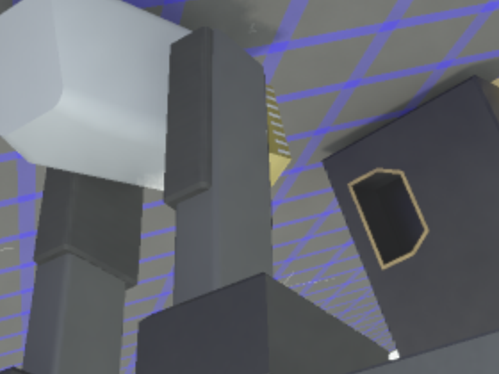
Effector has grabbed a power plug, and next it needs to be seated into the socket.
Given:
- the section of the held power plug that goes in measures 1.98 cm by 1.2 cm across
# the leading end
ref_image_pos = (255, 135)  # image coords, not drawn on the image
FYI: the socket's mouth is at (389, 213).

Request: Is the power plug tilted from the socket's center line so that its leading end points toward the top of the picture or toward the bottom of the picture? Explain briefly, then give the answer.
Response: Leading end at (255, 135)
50 mm back along its center line: (41, 67)
If it were straight, that would be at (46, 87)
The difference has a component of 18.8 px toward the top of the picture
At about 7.52 px/mm, that's 18.8 / 7.52 = 2.5 mm
Its rear end leans asin(2.5 / 50) = 3° that way, so its leading end points toward the bottom of the picture
=> down

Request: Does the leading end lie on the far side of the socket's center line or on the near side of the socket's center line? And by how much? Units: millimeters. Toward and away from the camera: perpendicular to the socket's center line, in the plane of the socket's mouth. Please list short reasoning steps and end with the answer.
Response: Leading end at (255, 135), socket at (389, 213)
Gap along the axis ≈ 65.1 mm
Pushed straight in, it lands at (409, 171)
Its miss has a component of 12.8 px to the near side
Scale that way ≈ 3.97 px/mm
Offset = 12.8 / 3.97 = 3.2 mm
=> 3.2 mm to the near side

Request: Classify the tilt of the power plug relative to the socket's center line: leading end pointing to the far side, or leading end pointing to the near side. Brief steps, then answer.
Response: Leading end at (255, 135)
50 mm back along its center line: (41, 67)
If it were straight, that would be at (46, 87)
The difference has a component of 9.2 px to the far side
At about 5.1 px/mm, that's 9.2 / 5.1 = 1.8 mm
Its rear end leans asin(1.8 / 50) = 2° that way, so its leading end points to the near side
=> near side
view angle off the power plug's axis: 37°
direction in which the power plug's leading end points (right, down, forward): [0.60, 0.24, 0.76]
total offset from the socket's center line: 10.9 mm
